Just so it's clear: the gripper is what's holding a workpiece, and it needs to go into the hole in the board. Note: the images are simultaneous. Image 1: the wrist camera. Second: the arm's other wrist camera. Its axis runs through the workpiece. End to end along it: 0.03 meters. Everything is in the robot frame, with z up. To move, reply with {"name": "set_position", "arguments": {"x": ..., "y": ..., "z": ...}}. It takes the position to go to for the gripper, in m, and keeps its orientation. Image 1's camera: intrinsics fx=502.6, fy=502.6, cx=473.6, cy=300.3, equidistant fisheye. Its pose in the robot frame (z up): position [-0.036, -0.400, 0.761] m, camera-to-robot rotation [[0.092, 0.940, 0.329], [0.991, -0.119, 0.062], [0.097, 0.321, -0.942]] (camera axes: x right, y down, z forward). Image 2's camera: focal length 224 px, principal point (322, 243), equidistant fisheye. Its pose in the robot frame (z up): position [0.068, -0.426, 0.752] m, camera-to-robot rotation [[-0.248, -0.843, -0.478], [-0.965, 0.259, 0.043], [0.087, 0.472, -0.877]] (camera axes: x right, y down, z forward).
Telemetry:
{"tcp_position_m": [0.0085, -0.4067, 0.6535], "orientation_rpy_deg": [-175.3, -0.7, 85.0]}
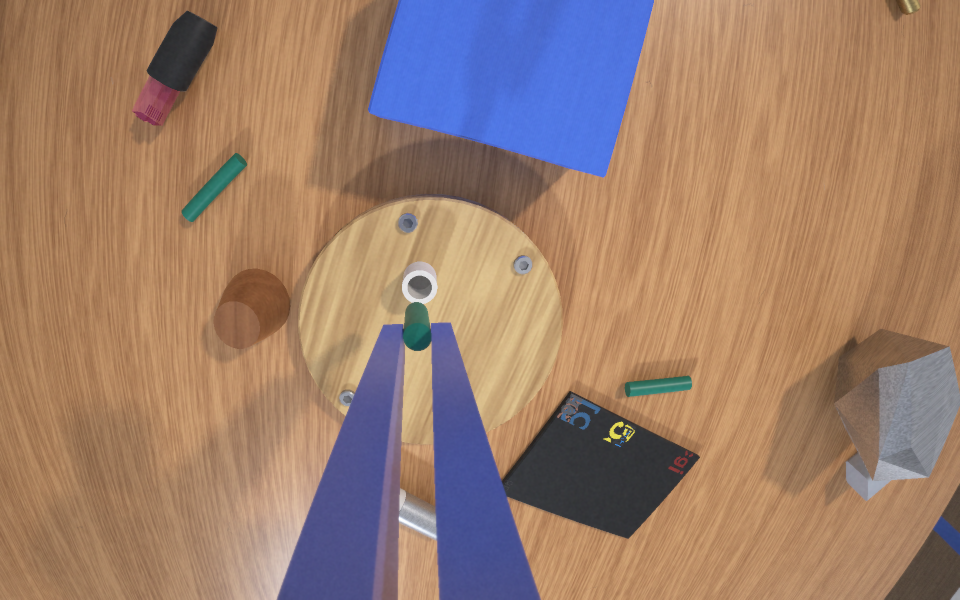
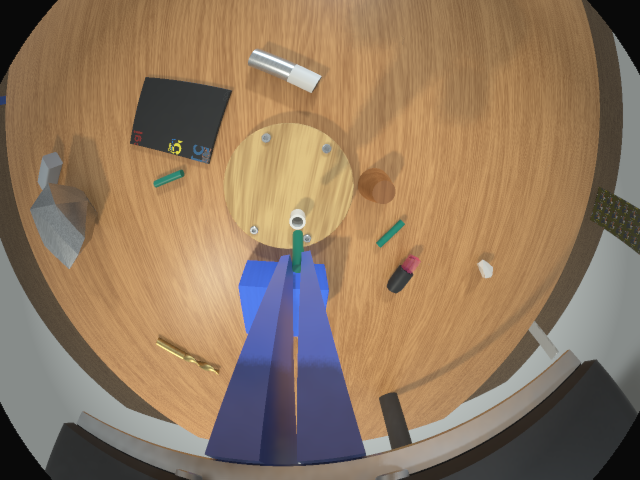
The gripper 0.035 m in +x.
{"name": "set_position", "arguments": {"x": 0.0435, "y": -0.4067, "z": 0.6535}}
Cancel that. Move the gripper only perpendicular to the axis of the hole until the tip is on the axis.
{"name": "set_position", "arguments": {"x": 0.0077, "y": -0.4058, "z": 0.6535}}
